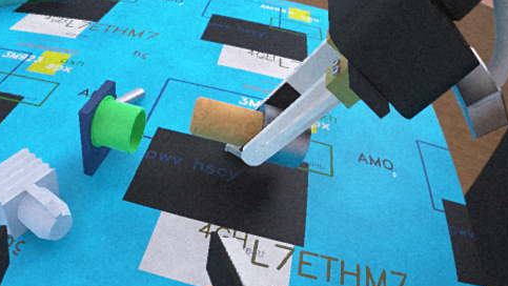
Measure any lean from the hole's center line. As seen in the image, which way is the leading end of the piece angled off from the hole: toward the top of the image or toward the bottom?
bottom
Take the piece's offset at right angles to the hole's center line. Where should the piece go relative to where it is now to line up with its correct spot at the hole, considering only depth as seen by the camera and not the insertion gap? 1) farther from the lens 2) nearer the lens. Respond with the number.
2
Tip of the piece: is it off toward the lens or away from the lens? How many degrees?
Toward the lens, 14°
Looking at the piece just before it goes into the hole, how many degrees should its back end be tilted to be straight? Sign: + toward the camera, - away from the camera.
+14°
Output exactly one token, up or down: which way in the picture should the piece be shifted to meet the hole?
down
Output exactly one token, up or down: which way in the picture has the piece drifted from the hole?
up
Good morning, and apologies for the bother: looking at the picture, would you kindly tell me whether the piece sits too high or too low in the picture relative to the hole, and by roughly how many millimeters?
Too high, by 18 mm
